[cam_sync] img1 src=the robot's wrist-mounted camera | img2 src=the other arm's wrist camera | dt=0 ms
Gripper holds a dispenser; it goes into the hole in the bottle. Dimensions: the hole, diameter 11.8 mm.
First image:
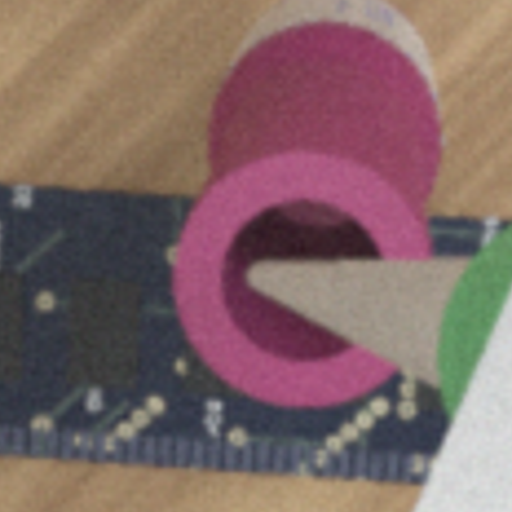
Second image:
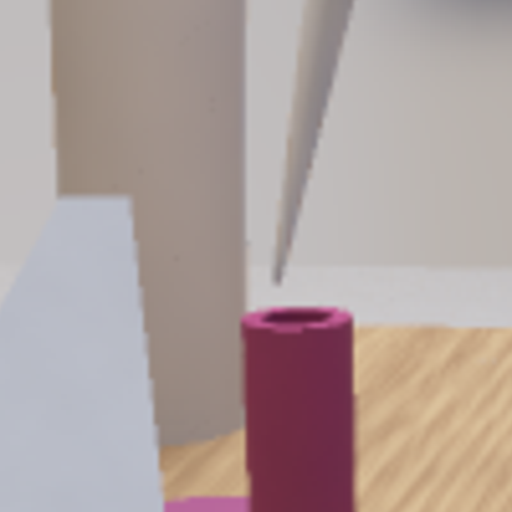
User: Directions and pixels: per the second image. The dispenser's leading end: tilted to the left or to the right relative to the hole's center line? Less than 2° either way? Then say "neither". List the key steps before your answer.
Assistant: Leading end at (275, 283)
30 mm back along its center line: (308, 106)
If it were straight, that would be at (269, 101)
The difference has a component of 39.1 px to the right
At about 6.16 px/mm, that's 39.1 / 6.16 = 6.3 mm
Its rear end leans asin(6.3 / 30) = 12° that way, so its leading end points to the left
Answer: left

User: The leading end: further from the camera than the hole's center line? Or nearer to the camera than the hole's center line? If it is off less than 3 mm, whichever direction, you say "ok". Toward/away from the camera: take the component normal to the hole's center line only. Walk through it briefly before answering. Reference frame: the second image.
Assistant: The second image: leading end at (275, 283), hole at (296, 317)
The first image: leading end at (260, 276), hole at (303, 281)
Let g be the gap along the axis, d the offset away from the second image's camera, and s the offset to the right in the second image
s ≈ -3.2 mm
In the second image it looks 5.8 mm out along the axis: 0.98 g + 0.21 d = 5.8
In the first image it looks 0.1 mm out along the axis: 0.21 g - 0.91 d + 0.35 s = 0.1
Solving: g = 5.9 mm, d = 0.0 mm
Answer: ok

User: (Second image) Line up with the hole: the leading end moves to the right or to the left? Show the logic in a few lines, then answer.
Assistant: Leading end at (275, 283), hole at (296, 317)
Gap along the axis ≈ 5.9 mm
Pushed straight in, it lands at (277, 317)
Its miss has a component of 19.5 px to the left
Scale that way ≈ 6.06 px/mm
Offset = 19.5 / 6.06 = 3.2 mm
Answer: right

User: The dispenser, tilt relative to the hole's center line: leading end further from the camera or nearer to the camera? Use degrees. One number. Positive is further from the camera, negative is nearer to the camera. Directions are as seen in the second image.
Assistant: -16
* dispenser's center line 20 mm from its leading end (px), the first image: (351, 298)
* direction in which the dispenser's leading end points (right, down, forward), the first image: [-0.32, -0.16, 0.93]
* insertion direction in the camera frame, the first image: [0.00, -0.31, 0.95]
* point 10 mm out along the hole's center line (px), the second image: (294, 258)
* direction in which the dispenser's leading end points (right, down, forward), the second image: [-0.19, 0.98, -0.03]
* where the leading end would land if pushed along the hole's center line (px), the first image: (264, 258)

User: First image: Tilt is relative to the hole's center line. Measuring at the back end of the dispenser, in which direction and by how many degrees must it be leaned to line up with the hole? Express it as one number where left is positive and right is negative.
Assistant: +19°

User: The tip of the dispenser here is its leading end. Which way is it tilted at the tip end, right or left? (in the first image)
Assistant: left
